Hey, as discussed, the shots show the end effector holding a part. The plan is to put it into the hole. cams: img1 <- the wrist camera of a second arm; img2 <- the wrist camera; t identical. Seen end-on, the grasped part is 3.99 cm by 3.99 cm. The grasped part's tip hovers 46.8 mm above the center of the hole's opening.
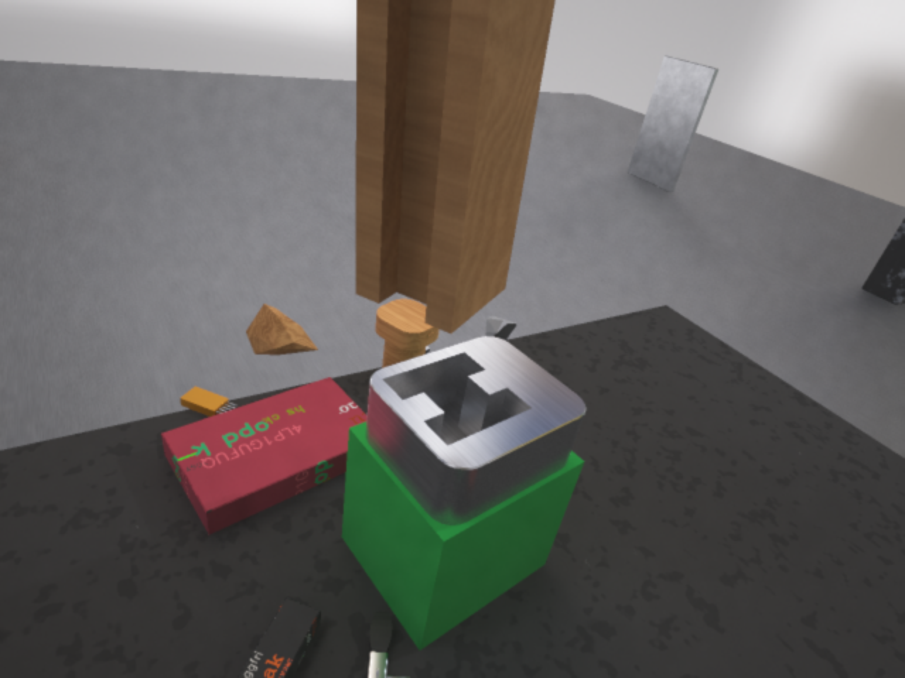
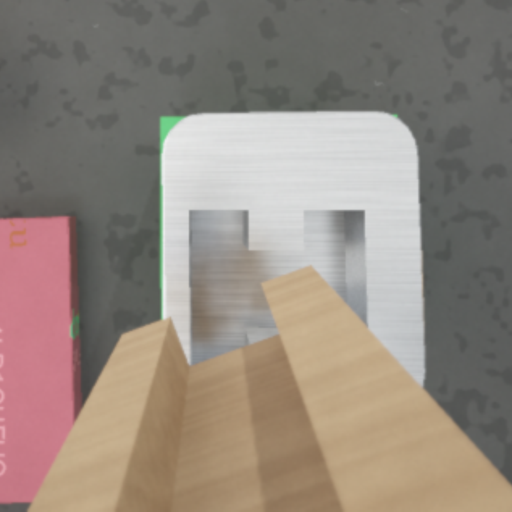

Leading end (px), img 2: (252, 396)
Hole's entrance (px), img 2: (277, 298)
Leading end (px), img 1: (432, 291)
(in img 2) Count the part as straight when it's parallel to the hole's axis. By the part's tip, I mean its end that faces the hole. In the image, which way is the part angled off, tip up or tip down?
Tip up
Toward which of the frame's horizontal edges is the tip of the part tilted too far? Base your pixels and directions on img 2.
Toward the top edge
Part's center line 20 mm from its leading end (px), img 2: (258, 431)
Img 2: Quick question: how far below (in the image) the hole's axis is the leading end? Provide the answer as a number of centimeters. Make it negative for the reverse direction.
1.33
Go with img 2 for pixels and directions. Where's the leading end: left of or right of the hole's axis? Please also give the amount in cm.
0.92 cm left
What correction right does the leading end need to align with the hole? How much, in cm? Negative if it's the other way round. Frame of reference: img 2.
0.92
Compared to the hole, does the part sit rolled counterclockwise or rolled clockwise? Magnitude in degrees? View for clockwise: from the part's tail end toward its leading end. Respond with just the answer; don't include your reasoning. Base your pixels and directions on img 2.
21° counterclockwise
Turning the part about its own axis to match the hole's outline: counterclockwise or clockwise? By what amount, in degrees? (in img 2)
21° clockwise
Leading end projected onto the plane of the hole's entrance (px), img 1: (418, 390)
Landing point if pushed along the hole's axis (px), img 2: (241, 350)
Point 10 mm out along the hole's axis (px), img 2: (281, 303)
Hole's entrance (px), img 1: (456, 393)
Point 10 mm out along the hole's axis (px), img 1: (460, 374)
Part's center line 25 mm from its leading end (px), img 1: (438, 227)
